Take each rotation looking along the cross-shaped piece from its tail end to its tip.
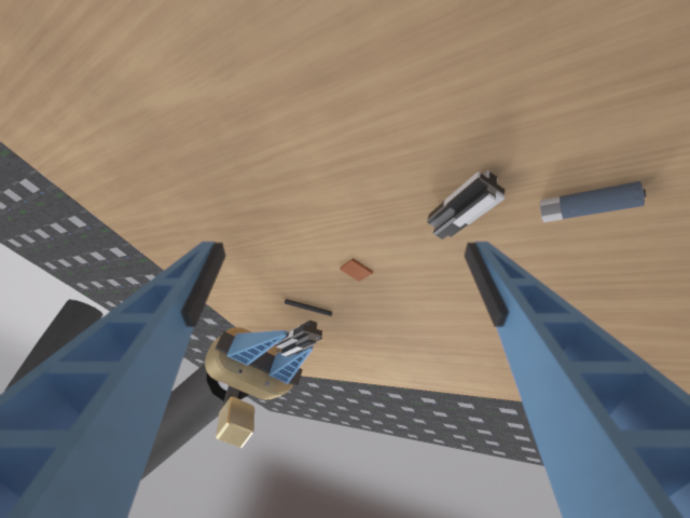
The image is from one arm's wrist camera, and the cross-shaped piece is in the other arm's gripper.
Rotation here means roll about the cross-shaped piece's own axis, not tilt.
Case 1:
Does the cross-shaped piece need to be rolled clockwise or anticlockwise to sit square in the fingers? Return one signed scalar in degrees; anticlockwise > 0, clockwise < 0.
12

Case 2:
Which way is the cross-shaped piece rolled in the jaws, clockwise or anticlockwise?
Clockwise
